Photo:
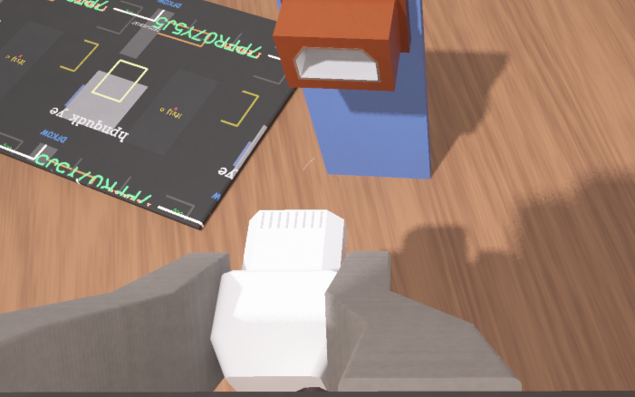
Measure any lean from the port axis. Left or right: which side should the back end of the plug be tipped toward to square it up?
Left
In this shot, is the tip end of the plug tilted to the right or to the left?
It's tilted to the left.
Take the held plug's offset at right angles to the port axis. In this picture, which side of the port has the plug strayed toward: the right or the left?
It has strayed toward the left.
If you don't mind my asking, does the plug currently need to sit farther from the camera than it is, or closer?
farther
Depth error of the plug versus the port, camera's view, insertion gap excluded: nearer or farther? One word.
nearer
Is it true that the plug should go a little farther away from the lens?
Yes
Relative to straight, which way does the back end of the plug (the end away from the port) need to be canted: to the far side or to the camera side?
Far side
